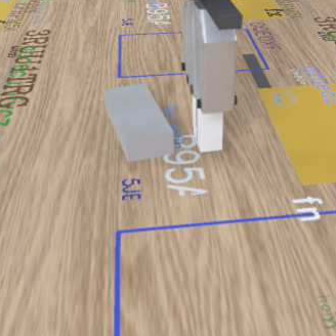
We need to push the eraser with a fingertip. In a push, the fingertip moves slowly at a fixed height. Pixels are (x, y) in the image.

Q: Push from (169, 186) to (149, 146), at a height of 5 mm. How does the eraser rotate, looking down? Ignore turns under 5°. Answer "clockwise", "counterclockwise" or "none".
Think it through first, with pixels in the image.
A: In the image, it goes mostly up.
The center of mass is at (137, 119).
The push's line passes through the center of mass.
Pushing up, through the center of mass, slides it with almost no turn.
Answer: none
